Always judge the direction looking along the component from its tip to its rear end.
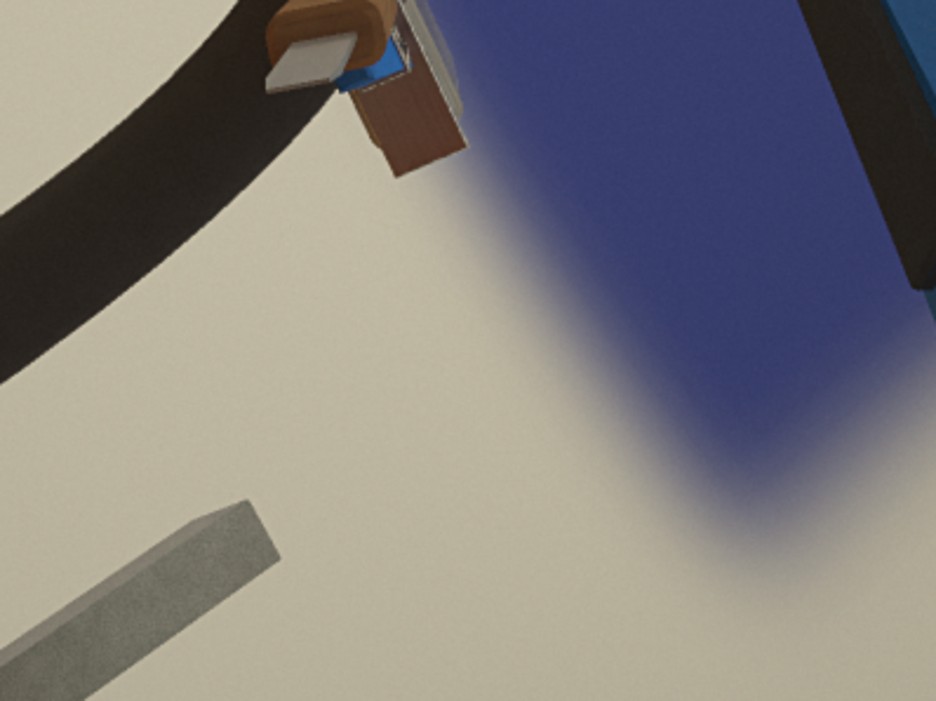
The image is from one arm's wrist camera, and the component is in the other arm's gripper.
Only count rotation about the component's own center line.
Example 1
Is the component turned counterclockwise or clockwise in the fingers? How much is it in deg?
13 deg clockwise
